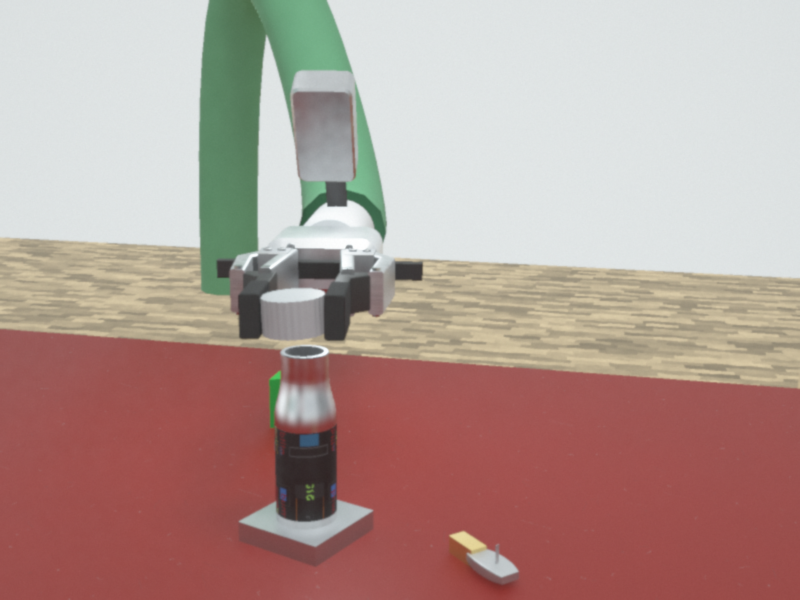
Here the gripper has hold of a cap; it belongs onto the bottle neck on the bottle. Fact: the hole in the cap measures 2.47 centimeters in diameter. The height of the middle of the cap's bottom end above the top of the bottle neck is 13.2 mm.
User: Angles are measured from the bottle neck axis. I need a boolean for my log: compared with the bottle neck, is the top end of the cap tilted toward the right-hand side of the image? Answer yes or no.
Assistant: no

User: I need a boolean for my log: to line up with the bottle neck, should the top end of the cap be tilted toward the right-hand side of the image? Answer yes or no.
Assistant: yes

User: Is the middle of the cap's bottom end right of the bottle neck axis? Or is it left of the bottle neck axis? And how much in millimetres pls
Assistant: left, 4.5 mm

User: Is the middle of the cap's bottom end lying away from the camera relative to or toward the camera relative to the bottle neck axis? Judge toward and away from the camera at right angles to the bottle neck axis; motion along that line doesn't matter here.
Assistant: toward

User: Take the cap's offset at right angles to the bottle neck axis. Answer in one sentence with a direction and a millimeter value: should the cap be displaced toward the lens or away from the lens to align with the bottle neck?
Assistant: It should be displaced 13.1 mm away from the lens.

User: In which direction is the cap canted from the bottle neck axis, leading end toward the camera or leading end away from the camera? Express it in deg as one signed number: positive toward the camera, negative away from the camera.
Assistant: 1
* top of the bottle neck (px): (304, 351)
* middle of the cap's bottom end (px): (295, 332)
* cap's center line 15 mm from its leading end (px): (292, 301)
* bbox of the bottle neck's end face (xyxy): [281, 345, 327, 357]
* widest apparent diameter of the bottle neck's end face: 47 px
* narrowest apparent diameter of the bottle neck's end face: 13 px
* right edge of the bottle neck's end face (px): (327, 350)
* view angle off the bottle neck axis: 74°
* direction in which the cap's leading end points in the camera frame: [0.04, 0.98, 0.21]
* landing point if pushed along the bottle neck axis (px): (295, 358)
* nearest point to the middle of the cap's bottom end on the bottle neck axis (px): (304, 325)
